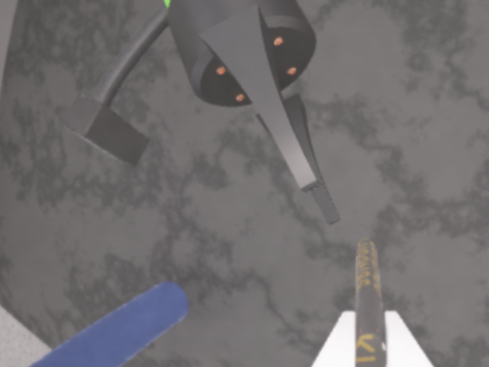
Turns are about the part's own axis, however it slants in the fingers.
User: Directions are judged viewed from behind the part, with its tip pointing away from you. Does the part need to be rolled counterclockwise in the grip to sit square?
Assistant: no
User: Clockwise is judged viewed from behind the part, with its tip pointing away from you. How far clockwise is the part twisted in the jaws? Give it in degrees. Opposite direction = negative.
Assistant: -6
